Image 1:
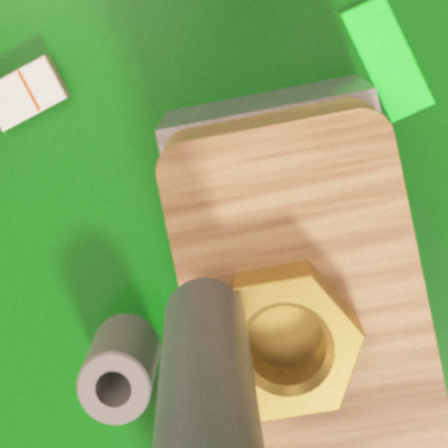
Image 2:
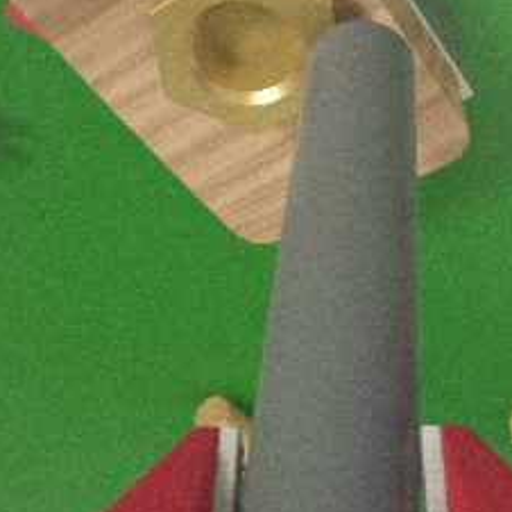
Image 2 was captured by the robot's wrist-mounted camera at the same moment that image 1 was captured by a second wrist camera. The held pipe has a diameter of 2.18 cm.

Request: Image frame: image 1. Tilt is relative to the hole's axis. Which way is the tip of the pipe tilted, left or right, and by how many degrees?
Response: Left, 3 degrees

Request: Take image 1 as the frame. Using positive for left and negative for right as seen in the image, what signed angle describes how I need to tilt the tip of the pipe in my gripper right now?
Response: -3°

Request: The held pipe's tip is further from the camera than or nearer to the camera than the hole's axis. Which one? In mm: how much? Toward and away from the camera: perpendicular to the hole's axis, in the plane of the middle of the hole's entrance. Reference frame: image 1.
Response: 9.9 mm nearer

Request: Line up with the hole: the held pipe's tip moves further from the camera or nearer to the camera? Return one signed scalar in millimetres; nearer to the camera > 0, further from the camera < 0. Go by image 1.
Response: -9.9

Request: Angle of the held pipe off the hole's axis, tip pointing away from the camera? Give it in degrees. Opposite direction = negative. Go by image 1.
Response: -1

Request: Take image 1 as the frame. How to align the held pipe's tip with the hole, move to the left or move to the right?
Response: right

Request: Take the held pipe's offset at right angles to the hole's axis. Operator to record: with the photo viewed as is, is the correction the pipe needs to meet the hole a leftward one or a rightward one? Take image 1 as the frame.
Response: Rightward
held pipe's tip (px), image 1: (205,316)
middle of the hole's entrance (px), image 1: (286,349)
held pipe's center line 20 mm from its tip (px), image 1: (206,355)
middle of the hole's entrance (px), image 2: (244,54)
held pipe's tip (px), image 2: (361,66)
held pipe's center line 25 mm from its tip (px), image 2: (355,145)
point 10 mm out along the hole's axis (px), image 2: (239,83)
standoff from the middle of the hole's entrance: 2.5 mm
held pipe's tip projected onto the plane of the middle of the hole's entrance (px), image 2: (360,59)
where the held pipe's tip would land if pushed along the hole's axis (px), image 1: (205,312)

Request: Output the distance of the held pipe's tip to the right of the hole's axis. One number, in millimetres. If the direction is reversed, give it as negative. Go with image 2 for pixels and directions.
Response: 24.0

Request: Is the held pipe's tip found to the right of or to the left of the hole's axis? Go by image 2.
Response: right
